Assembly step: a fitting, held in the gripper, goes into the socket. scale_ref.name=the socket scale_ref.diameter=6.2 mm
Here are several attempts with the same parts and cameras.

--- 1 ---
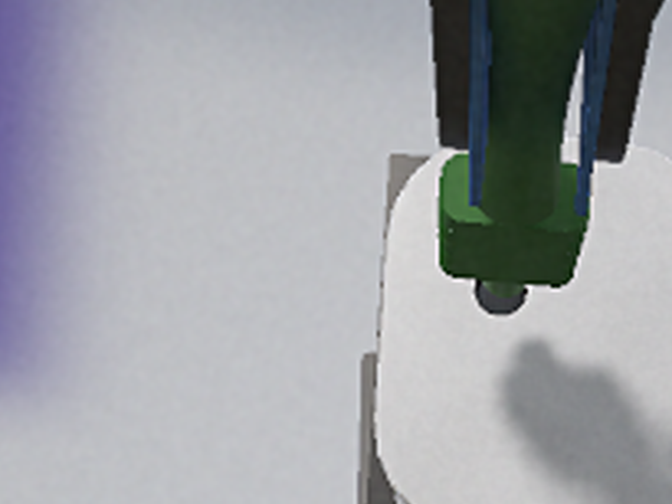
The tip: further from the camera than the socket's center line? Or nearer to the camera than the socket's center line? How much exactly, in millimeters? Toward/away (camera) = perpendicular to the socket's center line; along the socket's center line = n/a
Nearer, 2 mm
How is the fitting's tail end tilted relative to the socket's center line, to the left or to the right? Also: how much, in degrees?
Right, 2.2 degrees
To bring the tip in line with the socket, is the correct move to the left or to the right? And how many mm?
0 mm
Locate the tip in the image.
(504, 275)
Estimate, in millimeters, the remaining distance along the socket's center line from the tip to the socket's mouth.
11 mm

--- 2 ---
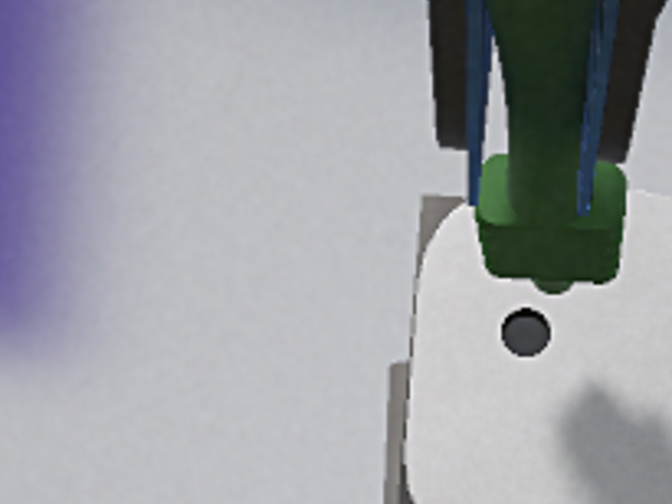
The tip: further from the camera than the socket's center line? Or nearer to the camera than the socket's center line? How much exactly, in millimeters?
Further, 2 mm
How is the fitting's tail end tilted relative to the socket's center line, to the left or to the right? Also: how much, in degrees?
Left, 3.1 degrees
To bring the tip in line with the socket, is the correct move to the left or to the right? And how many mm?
Left, 3 mm
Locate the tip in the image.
(553, 272)
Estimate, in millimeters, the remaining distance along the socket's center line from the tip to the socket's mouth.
19 mm

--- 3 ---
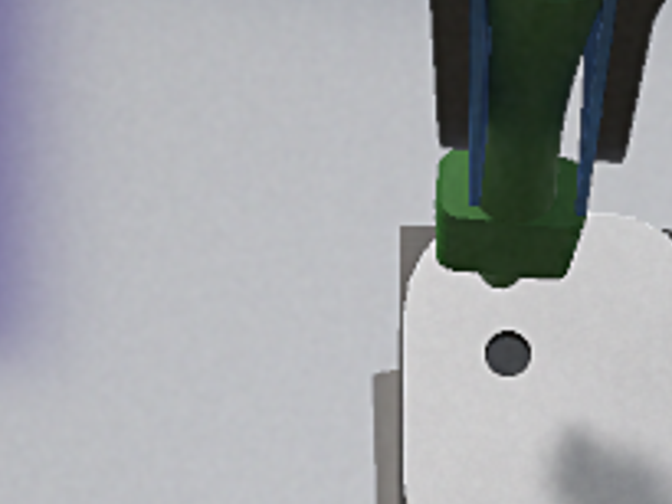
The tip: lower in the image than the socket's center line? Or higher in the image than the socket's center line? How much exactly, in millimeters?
Higher, 3 mm
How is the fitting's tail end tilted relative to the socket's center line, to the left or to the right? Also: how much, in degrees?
Right, 2.9 degrees
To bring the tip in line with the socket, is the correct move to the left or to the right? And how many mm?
Right, 1 mm
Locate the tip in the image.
(500, 266)
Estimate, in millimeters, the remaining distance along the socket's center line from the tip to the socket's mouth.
Hard to tell when looking along the axis: probably 17 to 34 mm. A look from the side would settle it.

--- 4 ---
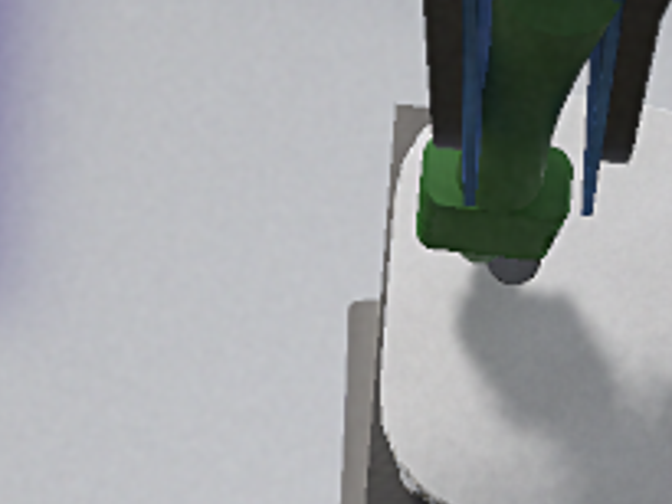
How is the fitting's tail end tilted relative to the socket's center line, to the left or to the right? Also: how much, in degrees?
Right, 3.8 degrees
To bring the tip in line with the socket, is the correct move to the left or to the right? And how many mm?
Right, 4 mm
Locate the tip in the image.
(478, 240)
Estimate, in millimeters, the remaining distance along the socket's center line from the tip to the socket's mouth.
5 mm

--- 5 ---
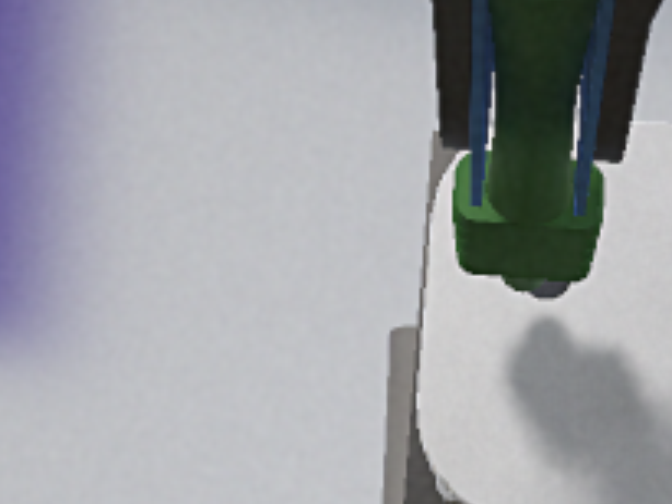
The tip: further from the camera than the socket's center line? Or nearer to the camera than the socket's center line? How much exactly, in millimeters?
Nearer, 3 mm
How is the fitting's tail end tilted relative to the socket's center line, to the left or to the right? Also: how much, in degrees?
0.0 degrees
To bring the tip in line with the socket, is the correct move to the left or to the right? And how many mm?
Right, 3 mm
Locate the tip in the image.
(523, 269)
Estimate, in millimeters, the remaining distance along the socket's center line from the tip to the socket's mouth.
9 mm
